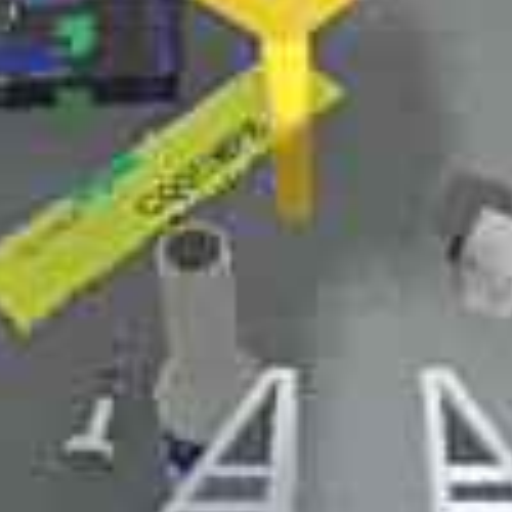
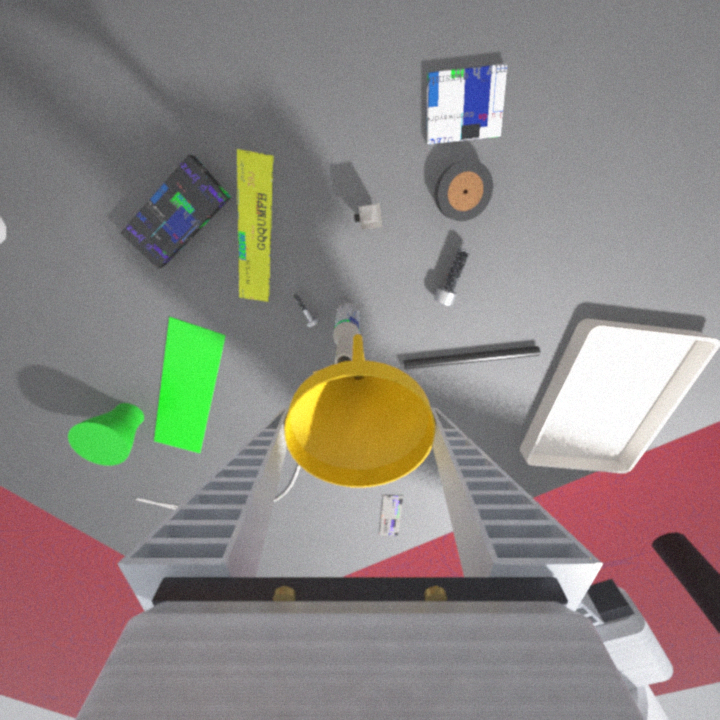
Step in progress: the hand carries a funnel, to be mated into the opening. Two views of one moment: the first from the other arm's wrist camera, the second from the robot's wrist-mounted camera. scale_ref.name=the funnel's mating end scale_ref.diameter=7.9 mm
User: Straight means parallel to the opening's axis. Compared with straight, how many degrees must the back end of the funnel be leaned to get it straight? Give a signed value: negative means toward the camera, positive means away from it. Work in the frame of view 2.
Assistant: -1.8°
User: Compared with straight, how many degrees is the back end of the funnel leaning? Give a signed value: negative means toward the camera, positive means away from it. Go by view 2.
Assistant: +1.8°
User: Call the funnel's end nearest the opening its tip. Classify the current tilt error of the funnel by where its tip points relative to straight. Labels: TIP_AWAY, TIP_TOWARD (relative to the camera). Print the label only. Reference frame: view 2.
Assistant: TIP_TOWARD
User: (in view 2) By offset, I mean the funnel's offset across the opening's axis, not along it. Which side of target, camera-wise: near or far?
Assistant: Near.
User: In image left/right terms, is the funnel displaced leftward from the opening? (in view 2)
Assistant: No
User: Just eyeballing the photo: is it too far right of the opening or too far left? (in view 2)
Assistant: It's too far right.
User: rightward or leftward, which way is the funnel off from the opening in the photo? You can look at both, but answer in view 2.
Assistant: rightward
